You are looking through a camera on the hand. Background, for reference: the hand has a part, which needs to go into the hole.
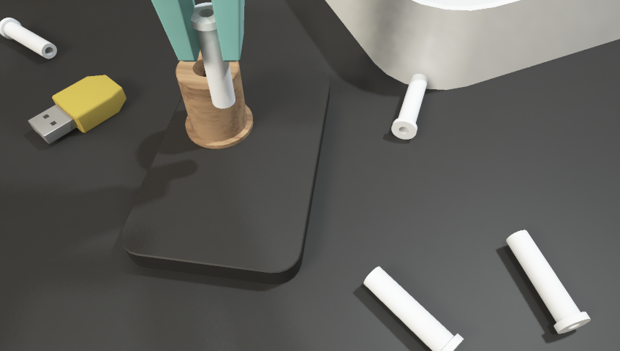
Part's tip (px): (223, 100)
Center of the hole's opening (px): (207, 67)
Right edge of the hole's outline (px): (221, 64)
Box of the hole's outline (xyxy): [192, 57, 221, 76]
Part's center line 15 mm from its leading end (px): (215, 59)
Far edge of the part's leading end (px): (222, 92)
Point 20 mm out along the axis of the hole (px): (195, 11)
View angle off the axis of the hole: 52°
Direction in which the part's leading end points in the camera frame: [0.00, 0.61, 0.79]
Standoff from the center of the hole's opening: 0.2 mm
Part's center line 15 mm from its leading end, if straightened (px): (215, 59)
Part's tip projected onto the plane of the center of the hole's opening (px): (224, 100)
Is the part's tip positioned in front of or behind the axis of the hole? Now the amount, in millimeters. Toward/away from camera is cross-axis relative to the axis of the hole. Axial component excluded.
16.9 mm in front
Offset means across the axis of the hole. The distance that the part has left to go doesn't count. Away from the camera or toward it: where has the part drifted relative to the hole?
Toward it
